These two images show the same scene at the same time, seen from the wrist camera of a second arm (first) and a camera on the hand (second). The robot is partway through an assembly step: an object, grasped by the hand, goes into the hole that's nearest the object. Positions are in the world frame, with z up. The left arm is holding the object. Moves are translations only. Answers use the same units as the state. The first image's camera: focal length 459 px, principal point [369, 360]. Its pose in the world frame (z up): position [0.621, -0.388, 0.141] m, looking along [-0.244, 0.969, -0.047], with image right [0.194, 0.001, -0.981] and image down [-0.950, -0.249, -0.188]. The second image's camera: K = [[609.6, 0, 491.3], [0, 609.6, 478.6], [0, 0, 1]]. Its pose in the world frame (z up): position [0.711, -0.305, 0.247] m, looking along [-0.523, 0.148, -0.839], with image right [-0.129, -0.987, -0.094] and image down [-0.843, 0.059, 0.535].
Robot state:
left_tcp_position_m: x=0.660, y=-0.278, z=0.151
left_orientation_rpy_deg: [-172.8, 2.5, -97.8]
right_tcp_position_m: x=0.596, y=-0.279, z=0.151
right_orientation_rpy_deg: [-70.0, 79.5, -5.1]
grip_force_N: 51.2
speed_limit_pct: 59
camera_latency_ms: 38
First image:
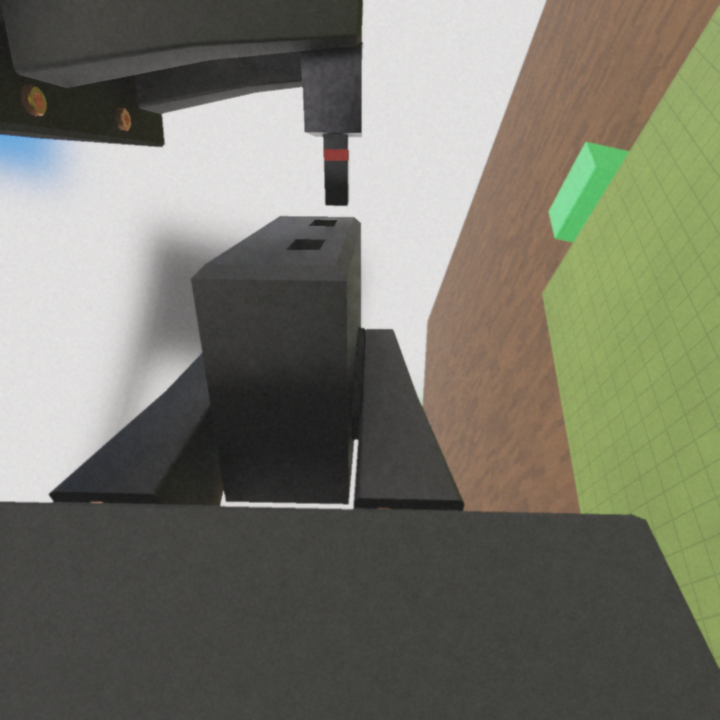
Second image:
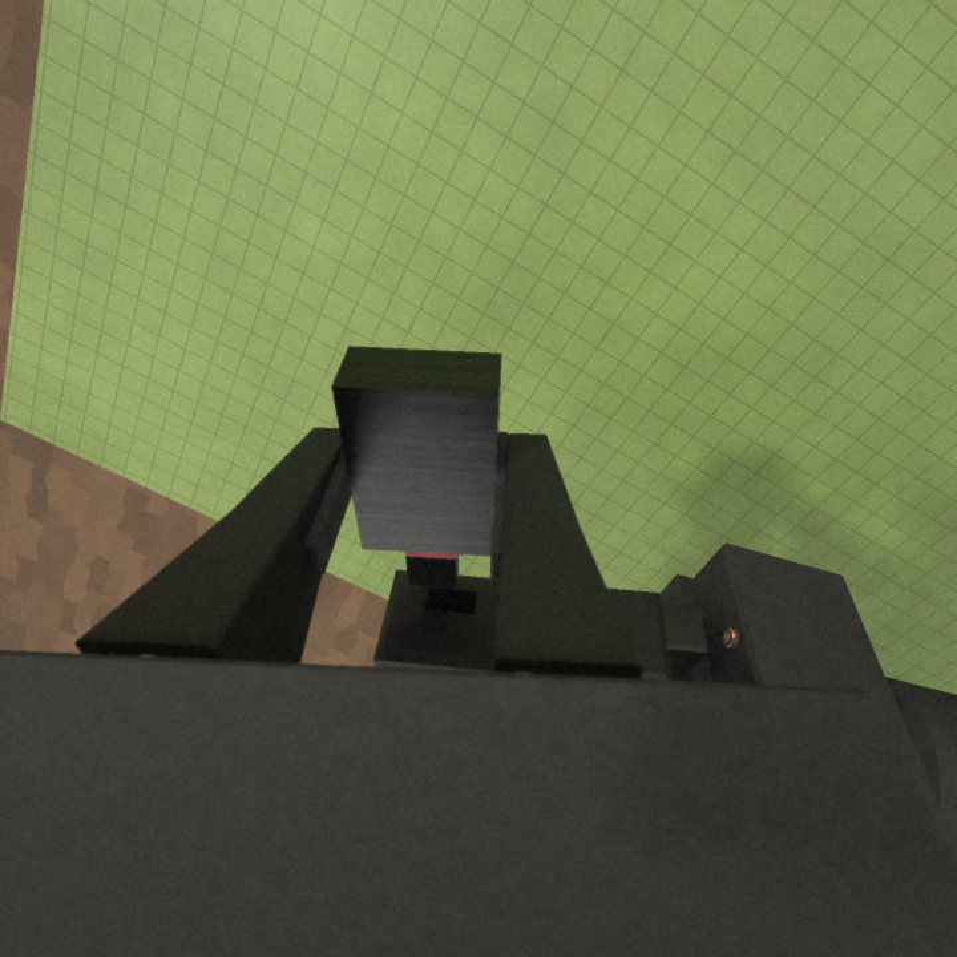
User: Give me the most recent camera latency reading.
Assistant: 38 ms
